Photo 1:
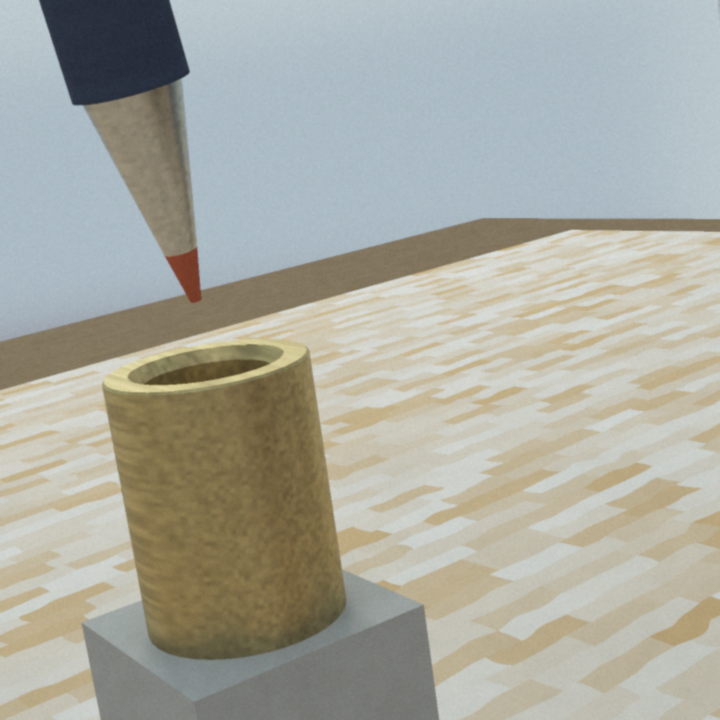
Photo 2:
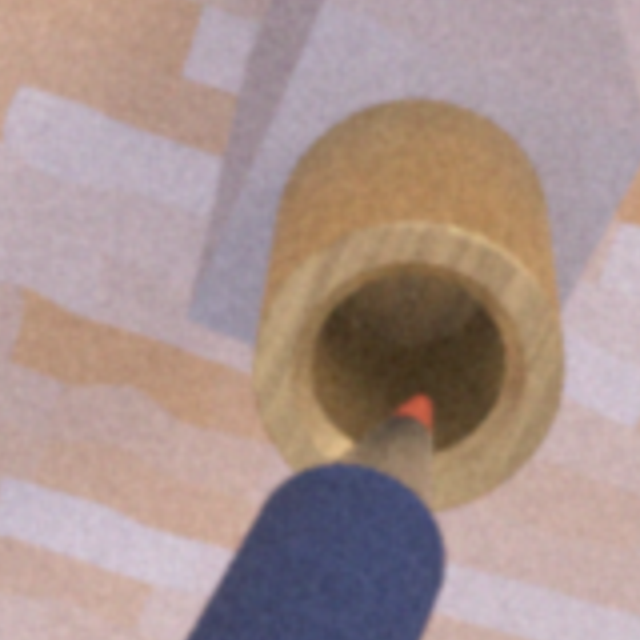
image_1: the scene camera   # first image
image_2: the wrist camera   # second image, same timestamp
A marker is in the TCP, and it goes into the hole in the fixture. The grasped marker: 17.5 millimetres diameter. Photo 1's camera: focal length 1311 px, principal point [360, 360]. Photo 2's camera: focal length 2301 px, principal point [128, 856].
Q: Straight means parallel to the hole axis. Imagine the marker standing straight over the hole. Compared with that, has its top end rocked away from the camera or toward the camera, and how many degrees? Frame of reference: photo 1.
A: Toward the camera, 8 degrees.
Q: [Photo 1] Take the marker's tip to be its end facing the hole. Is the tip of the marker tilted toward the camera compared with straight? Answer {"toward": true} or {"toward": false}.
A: {"toward": false}
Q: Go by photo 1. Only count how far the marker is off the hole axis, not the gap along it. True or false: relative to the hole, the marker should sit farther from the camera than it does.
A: False
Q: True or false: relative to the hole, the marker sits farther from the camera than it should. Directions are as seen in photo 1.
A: True
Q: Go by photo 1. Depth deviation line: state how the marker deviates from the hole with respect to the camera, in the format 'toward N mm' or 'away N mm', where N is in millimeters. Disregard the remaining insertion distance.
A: away 1.7 mm
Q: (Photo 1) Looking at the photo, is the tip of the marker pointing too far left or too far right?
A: It's pointing too far right.
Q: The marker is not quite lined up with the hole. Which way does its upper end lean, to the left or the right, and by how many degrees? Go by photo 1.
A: To the left, 7°
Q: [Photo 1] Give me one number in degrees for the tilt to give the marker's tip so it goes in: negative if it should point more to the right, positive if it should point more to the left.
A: +7°
